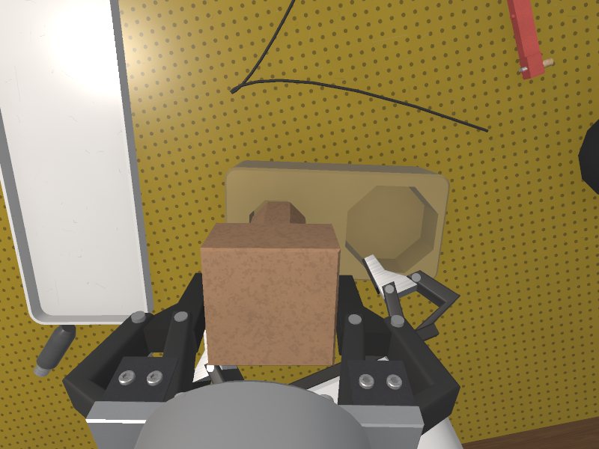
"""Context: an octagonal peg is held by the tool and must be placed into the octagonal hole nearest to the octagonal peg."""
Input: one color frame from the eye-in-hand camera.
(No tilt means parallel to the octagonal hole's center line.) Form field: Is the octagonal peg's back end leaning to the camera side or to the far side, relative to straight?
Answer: The back end leans 2° to the far side.
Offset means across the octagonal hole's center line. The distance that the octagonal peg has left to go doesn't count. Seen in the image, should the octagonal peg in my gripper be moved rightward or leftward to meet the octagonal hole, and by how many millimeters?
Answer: Leftward, 2.2 mm
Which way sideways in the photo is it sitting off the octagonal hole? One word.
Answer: right
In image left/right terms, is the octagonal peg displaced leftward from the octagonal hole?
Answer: No
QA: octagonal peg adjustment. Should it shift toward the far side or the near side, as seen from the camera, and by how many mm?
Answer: Far side, 2.9 mm
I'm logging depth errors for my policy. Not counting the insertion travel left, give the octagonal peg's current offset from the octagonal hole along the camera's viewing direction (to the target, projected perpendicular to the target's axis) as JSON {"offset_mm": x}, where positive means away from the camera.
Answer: {"offset_mm": -2.9}
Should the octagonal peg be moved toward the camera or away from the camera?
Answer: away from the camera
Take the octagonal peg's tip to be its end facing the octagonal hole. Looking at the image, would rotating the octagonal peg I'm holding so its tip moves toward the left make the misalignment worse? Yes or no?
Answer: Yes
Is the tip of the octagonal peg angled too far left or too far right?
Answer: Too far left
